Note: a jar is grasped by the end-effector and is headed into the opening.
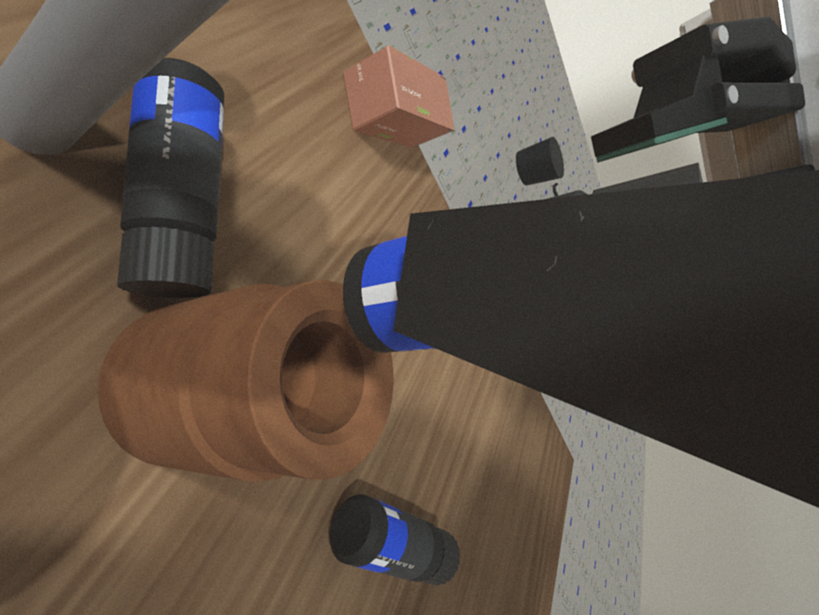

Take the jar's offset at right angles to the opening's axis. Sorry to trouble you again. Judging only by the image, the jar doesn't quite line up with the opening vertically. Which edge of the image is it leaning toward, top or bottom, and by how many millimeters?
Top, 14 mm
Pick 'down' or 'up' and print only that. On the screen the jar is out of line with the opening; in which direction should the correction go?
down
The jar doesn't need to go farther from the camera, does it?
No, it doesn't.
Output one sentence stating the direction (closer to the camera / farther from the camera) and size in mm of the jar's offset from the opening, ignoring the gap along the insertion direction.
The jar is 5 mm farther from the camera.
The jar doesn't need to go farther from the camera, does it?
No, it doesn't.
